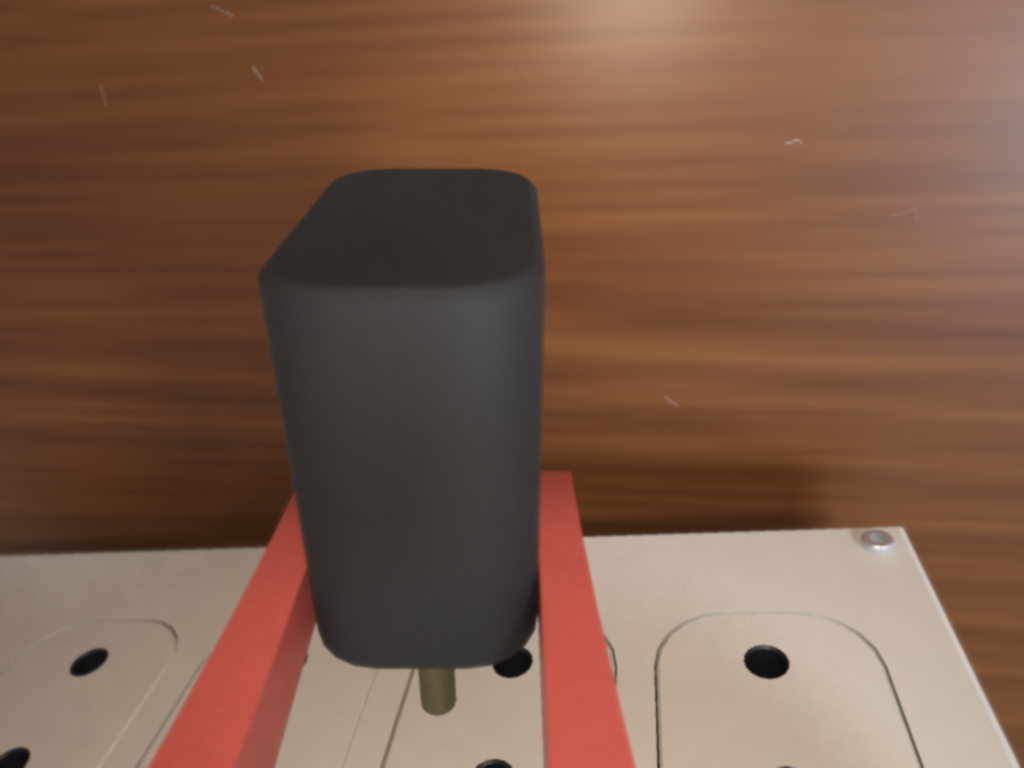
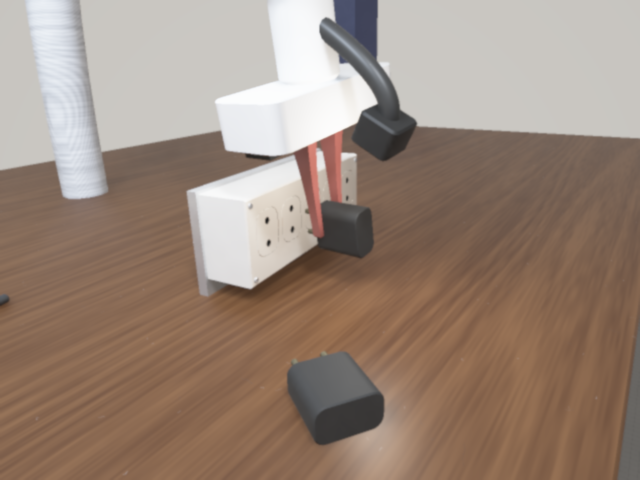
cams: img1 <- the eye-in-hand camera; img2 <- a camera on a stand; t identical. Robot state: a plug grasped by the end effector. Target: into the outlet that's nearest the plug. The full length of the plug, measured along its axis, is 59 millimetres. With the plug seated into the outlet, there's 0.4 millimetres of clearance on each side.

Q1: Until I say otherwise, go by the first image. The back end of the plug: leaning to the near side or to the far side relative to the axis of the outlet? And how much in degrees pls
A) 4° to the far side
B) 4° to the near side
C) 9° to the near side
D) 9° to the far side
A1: B

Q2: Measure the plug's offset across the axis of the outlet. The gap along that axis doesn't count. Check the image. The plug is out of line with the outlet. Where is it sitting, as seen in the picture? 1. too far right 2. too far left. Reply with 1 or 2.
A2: 2

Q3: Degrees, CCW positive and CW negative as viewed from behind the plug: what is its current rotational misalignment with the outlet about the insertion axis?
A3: 8°

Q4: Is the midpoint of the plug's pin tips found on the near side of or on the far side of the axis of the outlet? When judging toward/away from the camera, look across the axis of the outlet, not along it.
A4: far side

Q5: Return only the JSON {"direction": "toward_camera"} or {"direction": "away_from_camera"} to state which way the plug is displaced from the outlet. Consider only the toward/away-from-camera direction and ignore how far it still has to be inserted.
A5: {"direction": "away_from_camera"}

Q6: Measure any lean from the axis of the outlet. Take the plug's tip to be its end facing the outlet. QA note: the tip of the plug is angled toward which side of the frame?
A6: Left

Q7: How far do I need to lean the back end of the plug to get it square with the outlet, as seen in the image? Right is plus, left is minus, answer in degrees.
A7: -8°

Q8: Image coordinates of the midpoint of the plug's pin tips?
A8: (444, 643)

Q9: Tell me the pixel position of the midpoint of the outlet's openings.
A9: (503, 716)

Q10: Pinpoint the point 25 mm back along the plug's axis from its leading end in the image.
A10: (435, 493)

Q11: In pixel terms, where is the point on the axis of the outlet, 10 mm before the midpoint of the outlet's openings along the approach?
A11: (490, 664)

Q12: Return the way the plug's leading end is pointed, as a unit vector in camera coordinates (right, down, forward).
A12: [0.00, 0.87, 0.49]

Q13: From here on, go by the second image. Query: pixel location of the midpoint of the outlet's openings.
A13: (291, 218)

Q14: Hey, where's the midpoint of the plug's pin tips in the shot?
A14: (307, 221)

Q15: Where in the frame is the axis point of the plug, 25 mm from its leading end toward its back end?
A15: (330, 225)

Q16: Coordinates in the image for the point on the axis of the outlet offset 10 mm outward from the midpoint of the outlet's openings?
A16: (302, 220)

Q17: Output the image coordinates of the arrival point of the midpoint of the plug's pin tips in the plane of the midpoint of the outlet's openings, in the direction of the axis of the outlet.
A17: (296, 219)

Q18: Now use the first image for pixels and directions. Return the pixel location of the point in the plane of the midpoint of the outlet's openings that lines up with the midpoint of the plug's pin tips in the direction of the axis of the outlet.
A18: (460, 701)

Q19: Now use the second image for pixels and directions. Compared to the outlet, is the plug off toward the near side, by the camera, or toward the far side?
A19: Toward the far side, 7 mm.

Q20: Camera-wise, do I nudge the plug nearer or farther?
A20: nearer
